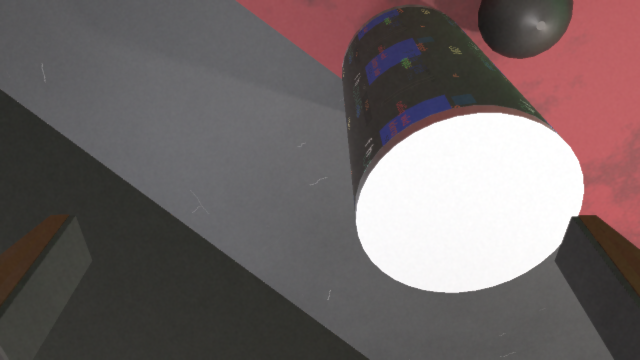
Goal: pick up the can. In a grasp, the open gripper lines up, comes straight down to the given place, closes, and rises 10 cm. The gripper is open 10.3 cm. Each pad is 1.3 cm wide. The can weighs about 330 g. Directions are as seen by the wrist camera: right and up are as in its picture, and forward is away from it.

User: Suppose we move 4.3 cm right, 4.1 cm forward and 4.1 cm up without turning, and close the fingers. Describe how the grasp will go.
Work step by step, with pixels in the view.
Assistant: Open fingertips: (294, 88) and (633, 87)
Their height above the table: 9.8 cm
Way in: clear.
The fingers overlap it by 2.4 cm from their tips.
They meet a corner or a slope.
That's too steep for friction to hold.
Answer: It slips out as the fingers close.

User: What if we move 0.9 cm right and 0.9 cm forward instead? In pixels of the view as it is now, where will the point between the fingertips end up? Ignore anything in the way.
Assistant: (360, 233)

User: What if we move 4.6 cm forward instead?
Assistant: (323, 219)

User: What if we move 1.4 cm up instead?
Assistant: (323, 171)

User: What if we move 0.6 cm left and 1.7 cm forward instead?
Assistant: (298, 229)

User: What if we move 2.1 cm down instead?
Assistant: (322, 336)

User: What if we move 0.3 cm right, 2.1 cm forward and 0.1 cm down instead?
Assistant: (331, 233)

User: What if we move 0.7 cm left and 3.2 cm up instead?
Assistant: (290, 92)
